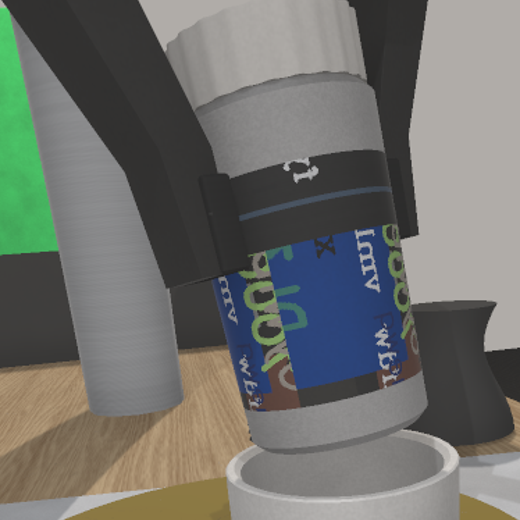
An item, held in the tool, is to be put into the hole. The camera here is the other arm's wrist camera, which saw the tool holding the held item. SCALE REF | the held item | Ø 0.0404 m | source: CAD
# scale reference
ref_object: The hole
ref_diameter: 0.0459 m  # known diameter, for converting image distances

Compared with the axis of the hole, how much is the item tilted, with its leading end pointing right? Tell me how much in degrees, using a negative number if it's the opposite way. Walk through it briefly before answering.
Leading end at [340, 428]
50 mm back along its center line: [291, 196]
If it were straight, that would be at [326, 190]
The difference has a component of 35.5 px left
At about 4.89 px/mm, that's 35.5 / 4.89 = 7.3 mm
Its tail end leans asin(7.3 / 50) = 8° that way, so its leading end points right
Answer: +8
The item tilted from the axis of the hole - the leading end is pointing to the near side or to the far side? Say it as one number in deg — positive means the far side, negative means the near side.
-3
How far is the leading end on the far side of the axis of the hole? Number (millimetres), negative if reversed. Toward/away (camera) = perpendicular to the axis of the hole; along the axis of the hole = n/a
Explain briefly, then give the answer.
Leading end at [340, 428], hole at [341, 457]
Gap along the axis ≈ 5.9 mm
Pushed straight in, it lands at [341, 453]
Its miss has a component of 4.3 px to the far side
Scale that way ≈ 1.34 px/mm
Offset = 4.3 / 1.34 = 3.2 mm
Answer: +3.2
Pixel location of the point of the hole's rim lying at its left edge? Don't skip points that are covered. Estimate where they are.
[240, 463]
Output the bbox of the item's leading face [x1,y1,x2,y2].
[263, 405, 419, 454]
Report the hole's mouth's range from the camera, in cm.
14.6 cm
